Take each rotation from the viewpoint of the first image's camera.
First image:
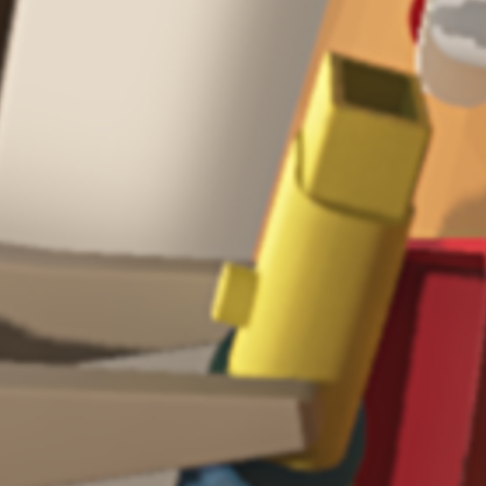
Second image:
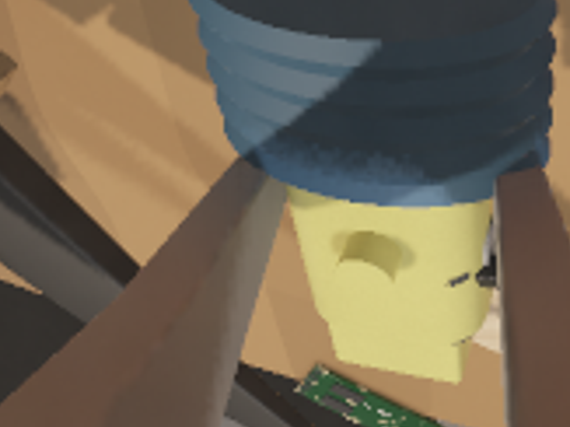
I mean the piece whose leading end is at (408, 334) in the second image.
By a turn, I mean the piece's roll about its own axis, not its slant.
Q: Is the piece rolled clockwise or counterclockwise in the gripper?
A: counterclockwise

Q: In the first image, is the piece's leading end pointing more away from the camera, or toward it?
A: toward
